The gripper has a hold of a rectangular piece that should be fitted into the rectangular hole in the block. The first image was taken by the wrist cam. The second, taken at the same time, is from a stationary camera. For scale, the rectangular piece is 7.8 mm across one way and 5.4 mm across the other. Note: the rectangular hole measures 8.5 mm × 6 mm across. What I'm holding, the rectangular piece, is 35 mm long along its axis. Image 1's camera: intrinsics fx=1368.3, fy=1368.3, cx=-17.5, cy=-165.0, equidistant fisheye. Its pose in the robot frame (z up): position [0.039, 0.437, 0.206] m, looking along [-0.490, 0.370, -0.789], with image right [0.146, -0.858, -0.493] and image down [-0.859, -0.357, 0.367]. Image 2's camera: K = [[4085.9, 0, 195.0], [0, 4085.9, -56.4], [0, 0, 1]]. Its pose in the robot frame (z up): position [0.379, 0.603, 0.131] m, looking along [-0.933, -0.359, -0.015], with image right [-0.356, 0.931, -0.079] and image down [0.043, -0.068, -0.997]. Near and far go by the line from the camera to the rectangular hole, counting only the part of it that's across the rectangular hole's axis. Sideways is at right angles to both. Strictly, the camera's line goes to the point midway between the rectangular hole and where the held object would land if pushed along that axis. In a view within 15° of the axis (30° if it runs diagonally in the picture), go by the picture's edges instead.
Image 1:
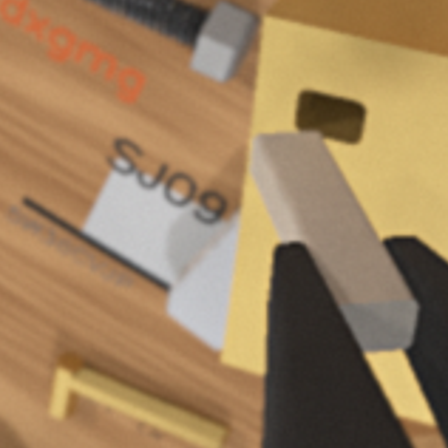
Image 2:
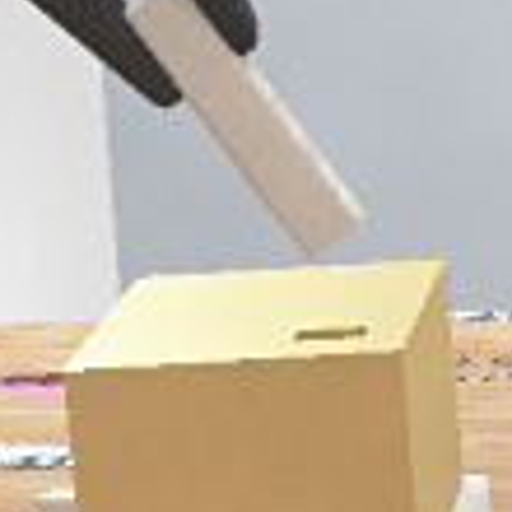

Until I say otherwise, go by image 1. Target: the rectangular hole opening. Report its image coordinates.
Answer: (330, 117)
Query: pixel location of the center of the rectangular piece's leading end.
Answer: (286, 154)
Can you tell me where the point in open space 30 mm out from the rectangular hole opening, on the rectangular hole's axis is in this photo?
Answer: (241, 256)
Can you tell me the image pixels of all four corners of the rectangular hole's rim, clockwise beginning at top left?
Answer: (298, 86), (368, 103), (361, 147), (292, 130)
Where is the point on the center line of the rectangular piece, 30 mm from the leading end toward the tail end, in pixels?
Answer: (358, 299)
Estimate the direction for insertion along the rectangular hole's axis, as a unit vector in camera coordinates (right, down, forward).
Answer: [0.49, -0.28, 0.82]
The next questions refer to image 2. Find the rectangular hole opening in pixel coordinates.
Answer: (330, 334)
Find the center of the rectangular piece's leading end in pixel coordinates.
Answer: (335, 236)
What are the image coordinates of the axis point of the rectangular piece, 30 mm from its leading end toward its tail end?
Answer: (177, 25)
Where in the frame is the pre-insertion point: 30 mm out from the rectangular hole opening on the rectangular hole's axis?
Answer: (306, 73)
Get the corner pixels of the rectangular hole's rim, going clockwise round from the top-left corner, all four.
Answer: (296, 330), (369, 326), (364, 337), (289, 341)
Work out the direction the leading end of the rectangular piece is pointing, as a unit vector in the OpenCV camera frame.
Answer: [0.60, 0.79, 0.11]
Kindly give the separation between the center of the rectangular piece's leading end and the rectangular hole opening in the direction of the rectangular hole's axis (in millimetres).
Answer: 11.3 mm
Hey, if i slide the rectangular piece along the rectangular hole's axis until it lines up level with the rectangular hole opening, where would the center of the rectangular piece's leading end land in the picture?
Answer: (344, 334)
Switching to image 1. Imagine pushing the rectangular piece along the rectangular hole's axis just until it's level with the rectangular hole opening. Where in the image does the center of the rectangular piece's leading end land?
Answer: (316, 107)
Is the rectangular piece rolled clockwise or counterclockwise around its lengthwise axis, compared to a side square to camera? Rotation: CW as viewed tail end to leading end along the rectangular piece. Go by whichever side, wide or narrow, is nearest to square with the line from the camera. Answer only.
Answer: clockwise
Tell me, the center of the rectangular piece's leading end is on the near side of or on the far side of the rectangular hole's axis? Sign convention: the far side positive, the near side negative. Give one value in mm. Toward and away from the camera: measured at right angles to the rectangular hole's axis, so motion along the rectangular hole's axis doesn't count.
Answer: -0.2
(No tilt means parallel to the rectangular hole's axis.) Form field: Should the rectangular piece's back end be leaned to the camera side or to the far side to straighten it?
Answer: The back end should be leaned 18.5° to the far side.
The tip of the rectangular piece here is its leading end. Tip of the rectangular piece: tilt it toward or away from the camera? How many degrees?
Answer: Toward, 18.5°
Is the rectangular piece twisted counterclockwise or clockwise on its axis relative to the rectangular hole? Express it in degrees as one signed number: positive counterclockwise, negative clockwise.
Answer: 1.8
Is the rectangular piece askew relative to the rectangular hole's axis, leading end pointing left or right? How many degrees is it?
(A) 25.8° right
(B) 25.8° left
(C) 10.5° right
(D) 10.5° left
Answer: B
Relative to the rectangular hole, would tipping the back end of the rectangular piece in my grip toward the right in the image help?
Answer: No
